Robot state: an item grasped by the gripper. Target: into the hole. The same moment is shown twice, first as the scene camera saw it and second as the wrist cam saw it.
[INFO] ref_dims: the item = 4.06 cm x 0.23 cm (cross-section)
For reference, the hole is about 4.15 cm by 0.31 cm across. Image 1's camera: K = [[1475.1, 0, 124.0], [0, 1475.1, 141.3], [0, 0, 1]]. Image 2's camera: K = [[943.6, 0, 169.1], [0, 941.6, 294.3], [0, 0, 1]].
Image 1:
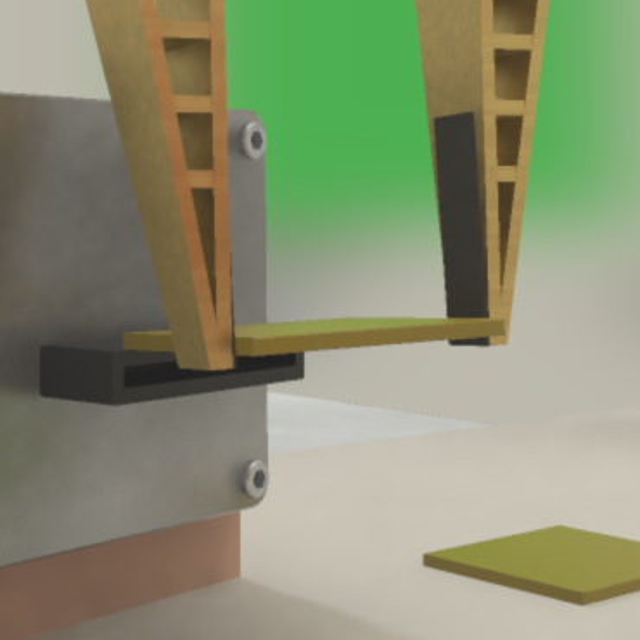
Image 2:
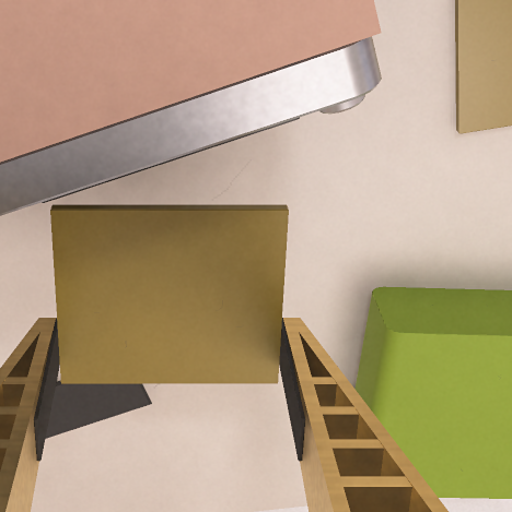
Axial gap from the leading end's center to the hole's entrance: 7.1 mm
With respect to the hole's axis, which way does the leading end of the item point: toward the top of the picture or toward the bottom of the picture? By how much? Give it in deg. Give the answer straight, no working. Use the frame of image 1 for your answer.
1.0° down
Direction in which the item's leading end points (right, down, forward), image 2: [0.00, -0.89, -0.46]
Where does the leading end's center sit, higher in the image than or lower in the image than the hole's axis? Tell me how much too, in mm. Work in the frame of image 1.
5.4 mm higher
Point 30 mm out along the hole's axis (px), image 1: [378, 381]
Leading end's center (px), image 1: [241, 332]
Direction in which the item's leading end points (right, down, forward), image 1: [-0.46, 0.10, 0.88]
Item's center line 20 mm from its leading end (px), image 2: [169, 309]
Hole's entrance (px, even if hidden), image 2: [167, 153]
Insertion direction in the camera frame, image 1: [-0.73, 0.03, 0.69]
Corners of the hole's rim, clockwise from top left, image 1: [123, 366], [295, 346], [296, 365], [123, 388]
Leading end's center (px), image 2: [169, 206]
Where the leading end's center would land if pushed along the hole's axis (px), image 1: [205, 329]
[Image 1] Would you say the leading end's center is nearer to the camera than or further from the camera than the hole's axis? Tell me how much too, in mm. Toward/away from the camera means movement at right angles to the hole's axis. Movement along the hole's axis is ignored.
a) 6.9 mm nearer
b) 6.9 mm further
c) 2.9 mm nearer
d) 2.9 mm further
c
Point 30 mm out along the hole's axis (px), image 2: [219, 294]
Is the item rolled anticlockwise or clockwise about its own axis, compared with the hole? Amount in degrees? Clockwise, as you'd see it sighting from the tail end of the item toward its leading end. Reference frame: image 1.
0.6° anticlockwise
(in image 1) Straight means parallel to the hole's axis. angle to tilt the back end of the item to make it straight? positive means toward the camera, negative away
-19.3°
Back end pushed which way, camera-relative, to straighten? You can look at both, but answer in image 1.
Away from the camera.
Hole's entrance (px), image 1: [215, 366]
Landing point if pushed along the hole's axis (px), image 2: [155, 170]
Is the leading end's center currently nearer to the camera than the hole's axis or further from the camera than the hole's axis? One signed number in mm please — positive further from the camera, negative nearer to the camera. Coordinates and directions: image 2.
-5.4
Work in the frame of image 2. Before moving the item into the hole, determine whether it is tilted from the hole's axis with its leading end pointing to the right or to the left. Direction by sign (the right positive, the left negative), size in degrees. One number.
19.3
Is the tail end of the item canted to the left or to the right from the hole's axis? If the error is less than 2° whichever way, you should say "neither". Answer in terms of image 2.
Left
